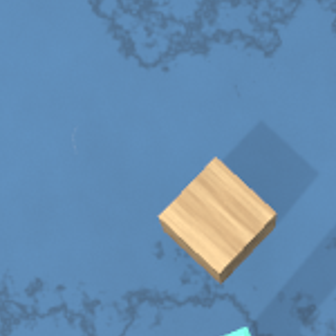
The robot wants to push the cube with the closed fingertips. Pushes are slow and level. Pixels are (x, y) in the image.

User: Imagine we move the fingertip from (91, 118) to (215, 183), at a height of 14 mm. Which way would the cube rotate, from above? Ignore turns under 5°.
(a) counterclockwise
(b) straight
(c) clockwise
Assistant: c
